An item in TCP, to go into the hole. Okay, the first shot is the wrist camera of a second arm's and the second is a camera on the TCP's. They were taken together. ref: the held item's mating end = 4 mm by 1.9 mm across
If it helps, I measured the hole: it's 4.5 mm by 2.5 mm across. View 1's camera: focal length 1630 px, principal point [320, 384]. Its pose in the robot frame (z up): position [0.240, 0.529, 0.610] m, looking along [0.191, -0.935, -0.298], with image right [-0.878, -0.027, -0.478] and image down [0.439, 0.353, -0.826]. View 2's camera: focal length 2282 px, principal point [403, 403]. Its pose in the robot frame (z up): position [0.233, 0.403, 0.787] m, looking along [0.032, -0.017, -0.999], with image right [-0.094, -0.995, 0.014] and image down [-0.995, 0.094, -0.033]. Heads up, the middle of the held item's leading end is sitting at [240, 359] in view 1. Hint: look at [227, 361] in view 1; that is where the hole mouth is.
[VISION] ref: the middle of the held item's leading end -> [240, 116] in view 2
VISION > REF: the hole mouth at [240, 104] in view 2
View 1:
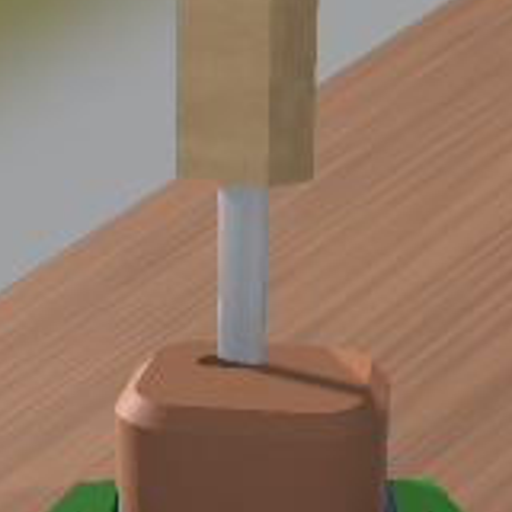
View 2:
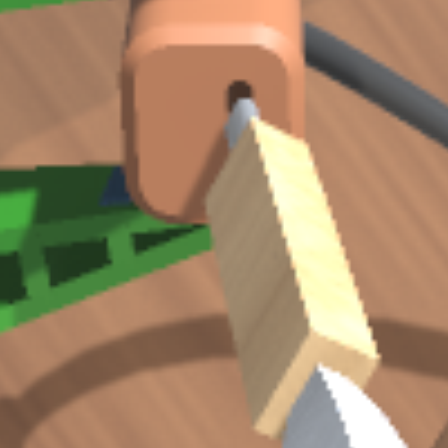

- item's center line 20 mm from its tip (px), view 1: [245, 94]
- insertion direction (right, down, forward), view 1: [-0.02, 0.94, 0.35]
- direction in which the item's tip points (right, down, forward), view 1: [-0.03, 0.97, 0.26]
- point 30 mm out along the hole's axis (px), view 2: [238, 233]
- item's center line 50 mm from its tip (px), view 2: [305, 355]
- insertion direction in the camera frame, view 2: [-0.06, -0.46, 0.88]
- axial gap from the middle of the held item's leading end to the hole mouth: 0.03 cm
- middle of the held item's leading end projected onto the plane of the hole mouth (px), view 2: [240, 115]
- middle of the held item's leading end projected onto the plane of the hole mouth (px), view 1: [240, 362]

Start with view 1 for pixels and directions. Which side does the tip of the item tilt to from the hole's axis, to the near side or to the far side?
near side

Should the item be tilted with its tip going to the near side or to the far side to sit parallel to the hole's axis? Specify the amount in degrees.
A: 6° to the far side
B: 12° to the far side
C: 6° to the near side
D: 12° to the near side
A

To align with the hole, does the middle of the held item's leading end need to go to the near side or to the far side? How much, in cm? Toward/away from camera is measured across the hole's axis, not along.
far side, 0.02 cm

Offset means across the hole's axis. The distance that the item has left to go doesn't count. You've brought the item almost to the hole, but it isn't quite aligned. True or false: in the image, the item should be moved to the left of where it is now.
True

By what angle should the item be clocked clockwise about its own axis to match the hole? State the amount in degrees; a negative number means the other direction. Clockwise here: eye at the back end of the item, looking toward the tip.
-30

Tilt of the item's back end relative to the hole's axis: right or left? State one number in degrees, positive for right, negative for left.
1

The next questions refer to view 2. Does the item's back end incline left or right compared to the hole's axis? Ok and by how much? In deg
right, 6°

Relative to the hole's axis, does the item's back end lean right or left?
right
